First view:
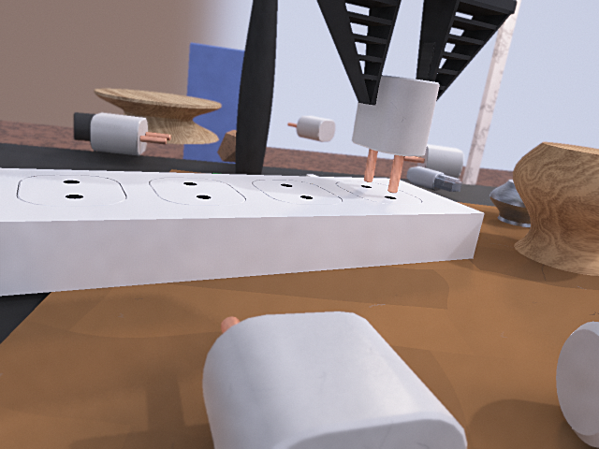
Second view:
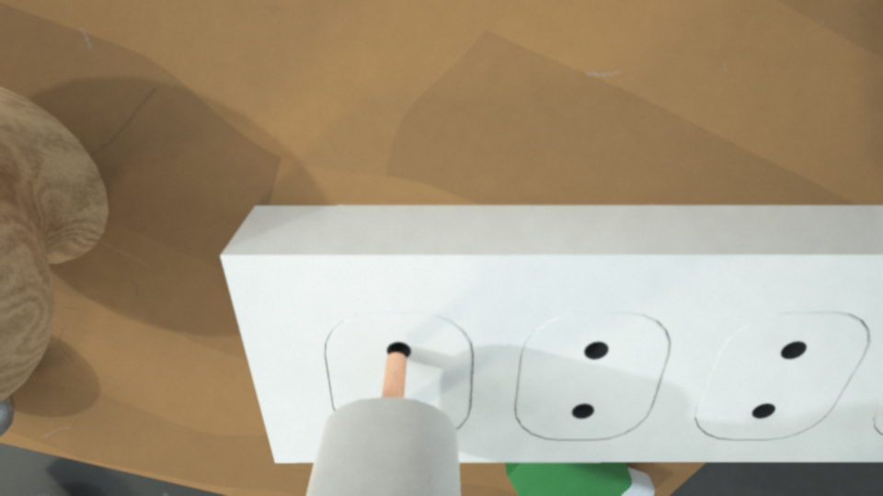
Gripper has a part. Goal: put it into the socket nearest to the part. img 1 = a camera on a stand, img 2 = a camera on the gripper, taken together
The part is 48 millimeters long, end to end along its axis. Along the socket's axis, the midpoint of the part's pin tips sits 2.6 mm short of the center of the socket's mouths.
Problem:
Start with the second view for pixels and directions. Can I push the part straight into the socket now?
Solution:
Yes. It's lined up and straight, so push it straight in.

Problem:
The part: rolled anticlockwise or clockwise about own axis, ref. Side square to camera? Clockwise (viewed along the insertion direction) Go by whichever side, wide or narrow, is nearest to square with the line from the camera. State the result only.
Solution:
anticlockwise
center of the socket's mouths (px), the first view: (377, 192)
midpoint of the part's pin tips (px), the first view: (379, 186)
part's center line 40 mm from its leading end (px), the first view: (396, 97)
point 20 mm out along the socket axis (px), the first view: (385, 149)
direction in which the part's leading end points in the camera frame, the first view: [-0.13, 0.95, 0.29]
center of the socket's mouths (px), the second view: (400, 382)
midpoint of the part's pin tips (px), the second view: (398, 390)
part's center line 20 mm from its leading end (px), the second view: (391, 473)
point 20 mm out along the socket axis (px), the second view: (394, 461)
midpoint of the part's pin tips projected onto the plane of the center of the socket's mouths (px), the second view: (399, 381)
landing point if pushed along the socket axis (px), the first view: (378, 192)
